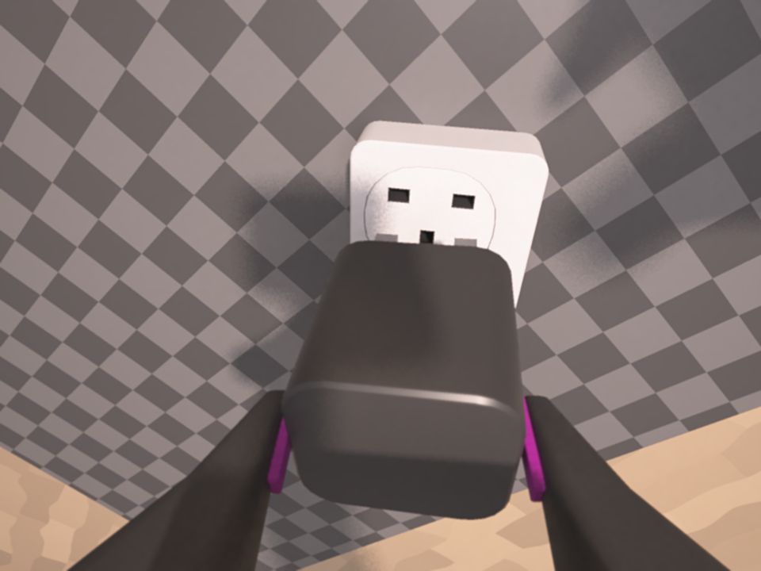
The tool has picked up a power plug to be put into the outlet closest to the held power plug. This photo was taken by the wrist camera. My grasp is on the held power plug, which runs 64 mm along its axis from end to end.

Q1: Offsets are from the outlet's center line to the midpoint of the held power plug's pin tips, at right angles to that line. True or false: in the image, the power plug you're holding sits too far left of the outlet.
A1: False
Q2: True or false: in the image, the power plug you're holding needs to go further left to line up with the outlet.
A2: True
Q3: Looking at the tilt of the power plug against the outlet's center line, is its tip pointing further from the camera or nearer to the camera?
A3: nearer
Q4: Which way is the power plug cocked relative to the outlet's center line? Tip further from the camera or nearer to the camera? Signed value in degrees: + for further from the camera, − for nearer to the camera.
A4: -4
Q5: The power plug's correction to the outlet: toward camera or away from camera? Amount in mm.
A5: Away from camera, 2.3 mm.
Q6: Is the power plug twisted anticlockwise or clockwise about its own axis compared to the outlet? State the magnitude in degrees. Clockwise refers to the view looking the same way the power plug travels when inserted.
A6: 3° anticlockwise
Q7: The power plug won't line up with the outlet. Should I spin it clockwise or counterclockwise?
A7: Spin it 3° clockwise.
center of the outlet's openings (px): (428, 223)
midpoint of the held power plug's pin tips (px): (425, 267)
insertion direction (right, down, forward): [0.15, -0.57, 0.81]
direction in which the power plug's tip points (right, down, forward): [0.15, -0.62, 0.77]
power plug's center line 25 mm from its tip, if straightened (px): (417, 321)
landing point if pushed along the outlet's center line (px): (432, 217)
